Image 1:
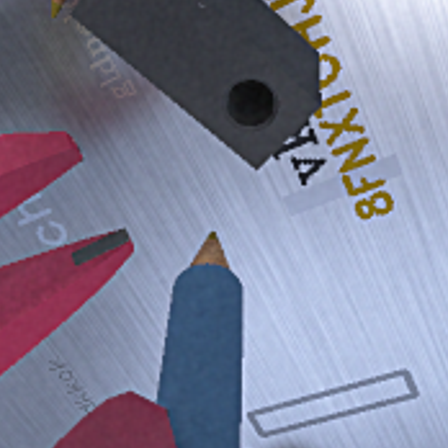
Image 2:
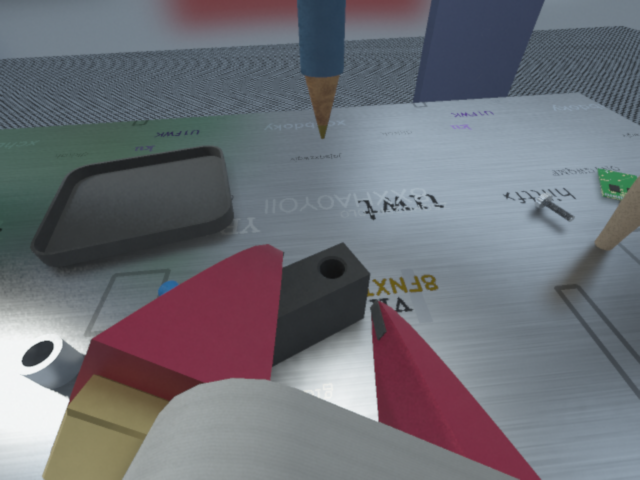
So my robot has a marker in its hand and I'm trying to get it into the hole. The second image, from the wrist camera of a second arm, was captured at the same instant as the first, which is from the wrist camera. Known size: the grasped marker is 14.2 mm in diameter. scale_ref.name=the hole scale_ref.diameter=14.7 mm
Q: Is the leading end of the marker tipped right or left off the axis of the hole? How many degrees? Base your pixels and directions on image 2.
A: Left, 1°
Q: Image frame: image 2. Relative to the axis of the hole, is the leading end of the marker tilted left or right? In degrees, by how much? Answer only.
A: Left, 1°
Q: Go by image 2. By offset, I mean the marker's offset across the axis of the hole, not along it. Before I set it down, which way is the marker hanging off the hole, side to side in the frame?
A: Left
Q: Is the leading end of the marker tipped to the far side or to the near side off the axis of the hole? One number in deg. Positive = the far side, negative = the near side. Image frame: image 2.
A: -3
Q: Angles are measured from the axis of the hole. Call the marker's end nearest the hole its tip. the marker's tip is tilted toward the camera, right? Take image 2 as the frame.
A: yes
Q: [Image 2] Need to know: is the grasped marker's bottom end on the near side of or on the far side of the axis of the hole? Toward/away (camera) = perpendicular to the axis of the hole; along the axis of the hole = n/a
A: Near side
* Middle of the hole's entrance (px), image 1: (250, 105)
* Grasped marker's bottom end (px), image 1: (212, 233)
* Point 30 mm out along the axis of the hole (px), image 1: (244, 148)
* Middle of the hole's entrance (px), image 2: (332, 267)
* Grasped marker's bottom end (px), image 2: (322, 138)
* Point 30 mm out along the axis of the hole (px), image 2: (332, 228)
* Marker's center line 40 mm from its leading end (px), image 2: (321, 6)
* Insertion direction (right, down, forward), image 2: [0.03, 0.71, 0.71]
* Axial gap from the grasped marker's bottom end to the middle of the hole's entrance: 79 mm
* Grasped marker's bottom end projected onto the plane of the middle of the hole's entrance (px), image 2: (325, 271)
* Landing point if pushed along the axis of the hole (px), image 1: (237, 96)
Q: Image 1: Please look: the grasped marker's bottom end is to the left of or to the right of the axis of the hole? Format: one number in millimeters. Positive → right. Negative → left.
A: -4
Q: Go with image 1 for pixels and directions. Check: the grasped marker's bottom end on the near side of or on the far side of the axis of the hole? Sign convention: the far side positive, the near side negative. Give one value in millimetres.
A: -2
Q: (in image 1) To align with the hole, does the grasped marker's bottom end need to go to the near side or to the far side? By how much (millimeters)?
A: Far side, 2 mm
